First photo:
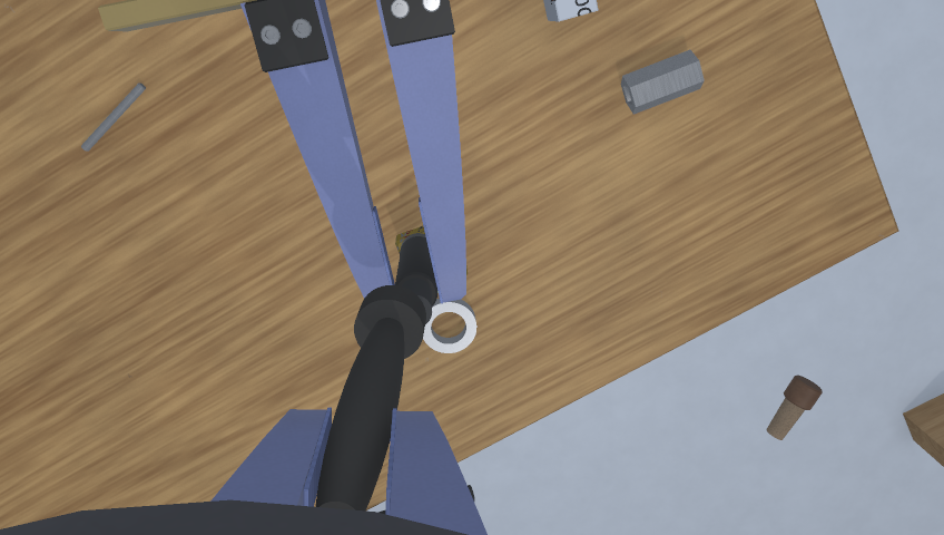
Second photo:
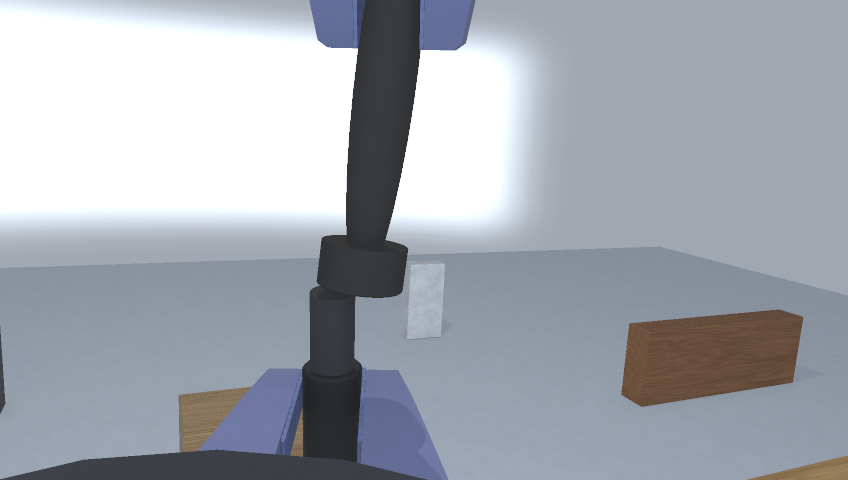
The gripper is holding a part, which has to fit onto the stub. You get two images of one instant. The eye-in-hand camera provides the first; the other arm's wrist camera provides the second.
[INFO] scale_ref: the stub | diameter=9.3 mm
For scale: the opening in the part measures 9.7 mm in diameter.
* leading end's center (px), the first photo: (393, 315)
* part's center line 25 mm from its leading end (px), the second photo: (375, 163)
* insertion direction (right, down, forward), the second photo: [-0.04, 0.96, 0.27]
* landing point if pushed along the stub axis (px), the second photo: (359, 293)
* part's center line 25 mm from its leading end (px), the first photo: (379, 364)

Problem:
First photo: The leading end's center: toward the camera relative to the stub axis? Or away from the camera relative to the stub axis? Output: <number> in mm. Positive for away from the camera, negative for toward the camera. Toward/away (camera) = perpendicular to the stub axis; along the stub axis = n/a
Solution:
+1

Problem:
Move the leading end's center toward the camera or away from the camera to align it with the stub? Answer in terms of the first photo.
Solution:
toward

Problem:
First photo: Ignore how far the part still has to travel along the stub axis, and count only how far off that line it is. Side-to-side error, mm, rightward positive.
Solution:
-5 mm

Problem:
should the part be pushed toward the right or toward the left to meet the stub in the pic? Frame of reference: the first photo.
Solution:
toward the right
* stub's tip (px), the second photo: (332, 291)
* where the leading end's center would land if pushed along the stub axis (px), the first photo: (393, 313)

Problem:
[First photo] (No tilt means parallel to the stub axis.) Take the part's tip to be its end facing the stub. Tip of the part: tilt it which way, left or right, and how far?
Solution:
3° to the left

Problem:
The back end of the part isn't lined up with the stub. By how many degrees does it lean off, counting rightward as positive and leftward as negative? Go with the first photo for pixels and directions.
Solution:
-3°
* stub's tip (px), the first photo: (414, 311)

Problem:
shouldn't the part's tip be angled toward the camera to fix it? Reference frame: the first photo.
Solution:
no

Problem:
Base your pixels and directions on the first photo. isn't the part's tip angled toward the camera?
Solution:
yes
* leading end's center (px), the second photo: (359, 286)
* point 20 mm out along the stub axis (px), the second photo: (332, 195)
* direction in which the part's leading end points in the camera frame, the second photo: [-0.14, 0.98, 0.14]

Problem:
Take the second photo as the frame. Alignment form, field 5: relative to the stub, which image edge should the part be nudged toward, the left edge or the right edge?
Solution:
Left edge

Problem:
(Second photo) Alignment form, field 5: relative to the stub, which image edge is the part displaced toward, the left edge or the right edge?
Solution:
Right edge
